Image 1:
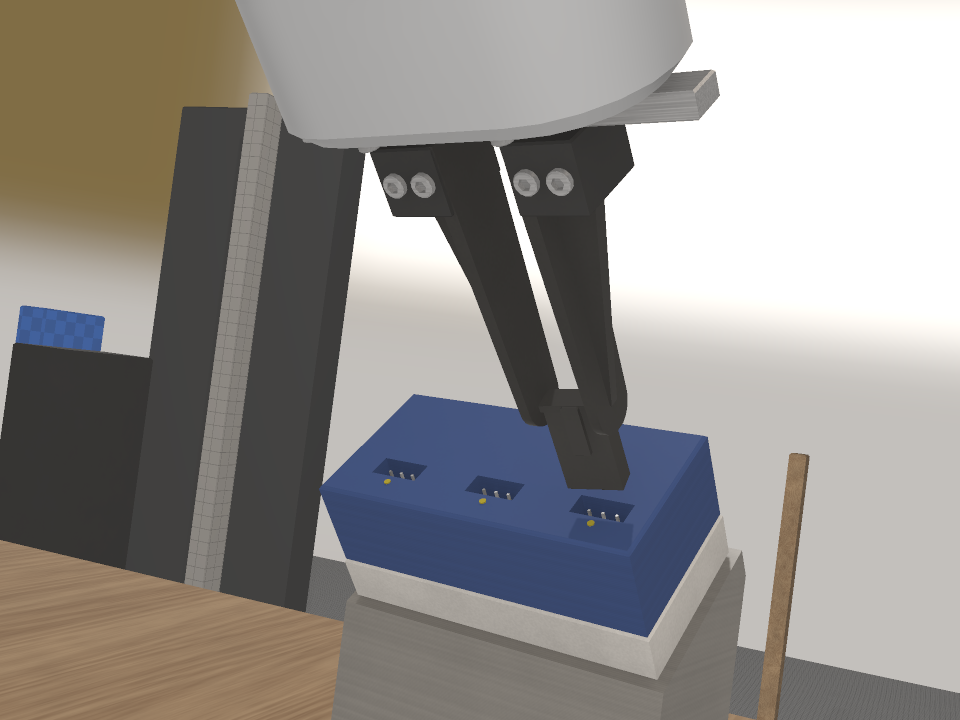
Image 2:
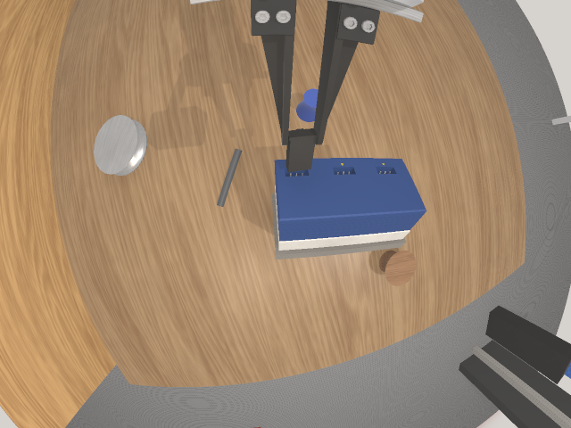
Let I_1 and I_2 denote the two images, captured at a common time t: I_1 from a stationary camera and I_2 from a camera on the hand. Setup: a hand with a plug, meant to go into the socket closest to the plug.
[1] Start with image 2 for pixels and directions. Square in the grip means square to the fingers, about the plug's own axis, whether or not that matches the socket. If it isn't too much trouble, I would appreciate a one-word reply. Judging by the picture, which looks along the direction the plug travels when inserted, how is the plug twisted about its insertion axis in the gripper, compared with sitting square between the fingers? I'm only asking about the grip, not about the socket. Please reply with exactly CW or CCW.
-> CCW
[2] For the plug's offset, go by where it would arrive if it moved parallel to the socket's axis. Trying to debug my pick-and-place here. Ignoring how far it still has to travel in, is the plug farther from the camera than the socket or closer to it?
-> Closer
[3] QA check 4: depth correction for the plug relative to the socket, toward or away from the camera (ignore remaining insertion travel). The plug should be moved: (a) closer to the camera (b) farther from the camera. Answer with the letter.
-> b
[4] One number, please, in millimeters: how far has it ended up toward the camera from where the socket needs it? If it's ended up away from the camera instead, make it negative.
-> +2.3 mm
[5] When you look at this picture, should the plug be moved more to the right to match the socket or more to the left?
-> left
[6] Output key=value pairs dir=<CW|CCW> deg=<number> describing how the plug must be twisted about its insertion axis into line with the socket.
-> dir=CW deg=10
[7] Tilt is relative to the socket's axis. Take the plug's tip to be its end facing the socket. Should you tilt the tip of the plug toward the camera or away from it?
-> away
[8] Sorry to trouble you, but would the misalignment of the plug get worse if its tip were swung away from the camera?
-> No
